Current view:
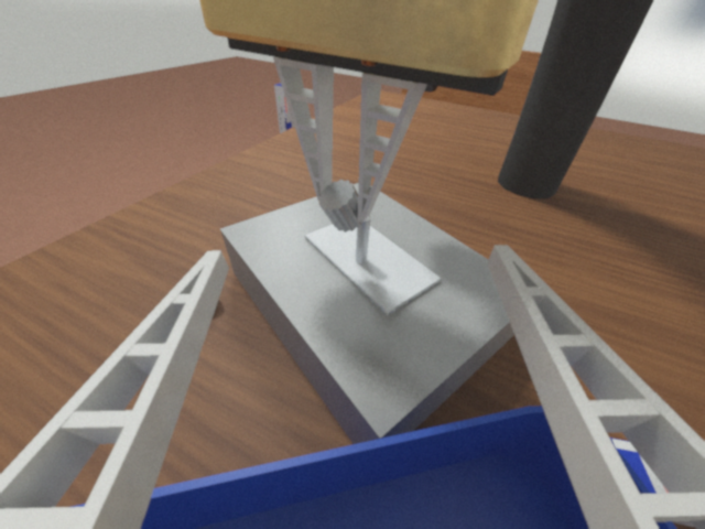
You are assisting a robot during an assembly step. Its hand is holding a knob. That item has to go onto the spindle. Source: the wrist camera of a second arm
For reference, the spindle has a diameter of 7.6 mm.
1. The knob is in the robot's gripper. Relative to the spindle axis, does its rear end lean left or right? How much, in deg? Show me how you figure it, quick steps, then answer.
Leading end at [349, 217]
10 mm back along its center line: [342, 205]
If it were straight, that would be at [350, 200]
The difference has a component of 7.6 px left
At about 2.01 px/mm, that's 7.6 / 2.01 = 3.8 mm
Its rear end leans asin(3.8 / 10) = 22° that way, so its leading end points right
Answer: 22 degrees left

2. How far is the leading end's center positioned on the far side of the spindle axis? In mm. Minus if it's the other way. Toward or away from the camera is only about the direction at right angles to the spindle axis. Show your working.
Leading end at [349, 217], spindle at [364, 215]
Gap along the axis ≈ 4.5 mm
Pushed straight on, it lands at [349, 224]
Its miss has a component of 9.5 px to the near side
Scale that way ≈ 1.04 px/mm
Offset = 9.5 / 1.04 = 9.1 mm
Answer: -9.1

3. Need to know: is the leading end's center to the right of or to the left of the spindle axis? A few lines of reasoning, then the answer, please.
Leading end at [349, 217], spindle at [364, 215]
Gap along the axis ≈ 4.5 mm
Pushed straight on, it lands at [349, 224]
Its miss has a component of 14.1 px left
Scale that way ≈ 1.84 px/mm
Offset = 14.1 / 1.84 = 7.7 mm
Answer: left

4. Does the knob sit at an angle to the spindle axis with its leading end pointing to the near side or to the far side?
far side

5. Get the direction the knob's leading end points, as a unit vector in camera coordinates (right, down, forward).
[0.34, 0.49, 0.80]

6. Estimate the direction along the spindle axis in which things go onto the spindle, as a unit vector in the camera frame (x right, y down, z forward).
[-0.05, 0.74, 0.67]

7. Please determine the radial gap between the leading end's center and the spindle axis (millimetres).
11.9
